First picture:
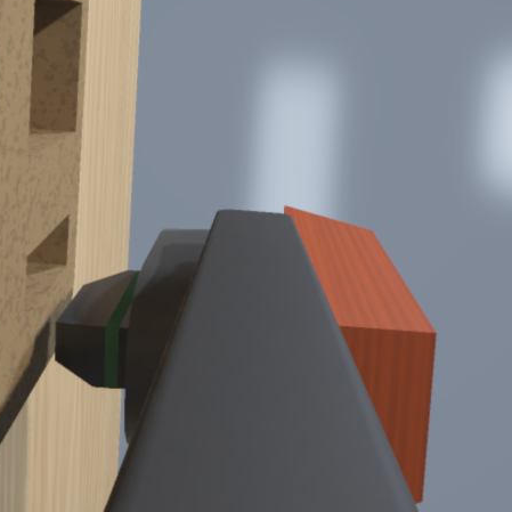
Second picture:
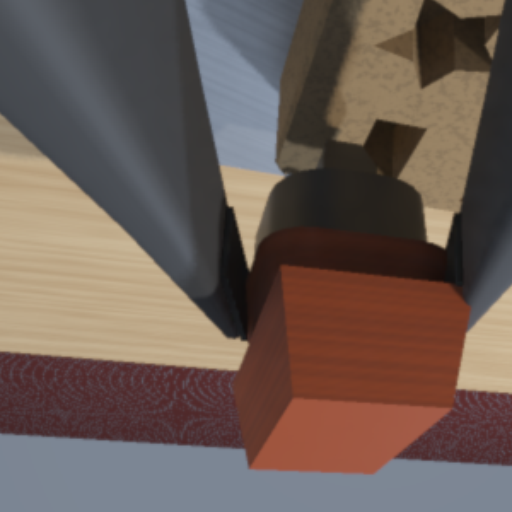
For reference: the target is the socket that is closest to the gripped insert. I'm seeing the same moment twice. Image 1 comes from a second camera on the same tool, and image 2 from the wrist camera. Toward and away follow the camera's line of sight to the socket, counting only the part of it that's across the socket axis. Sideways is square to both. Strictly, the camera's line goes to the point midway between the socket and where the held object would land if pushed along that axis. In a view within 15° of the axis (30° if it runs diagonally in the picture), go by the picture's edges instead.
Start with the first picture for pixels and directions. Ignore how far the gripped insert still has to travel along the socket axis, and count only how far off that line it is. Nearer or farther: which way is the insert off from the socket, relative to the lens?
Farther
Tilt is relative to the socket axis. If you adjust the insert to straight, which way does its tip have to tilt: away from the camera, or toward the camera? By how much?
Toward the camera, 3 degrees
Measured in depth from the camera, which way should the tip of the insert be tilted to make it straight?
Toward the camera
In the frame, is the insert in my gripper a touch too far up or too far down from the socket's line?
down
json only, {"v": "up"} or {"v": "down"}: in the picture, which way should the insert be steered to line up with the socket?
{"v": "up"}
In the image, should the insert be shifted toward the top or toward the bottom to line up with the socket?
Toward the top
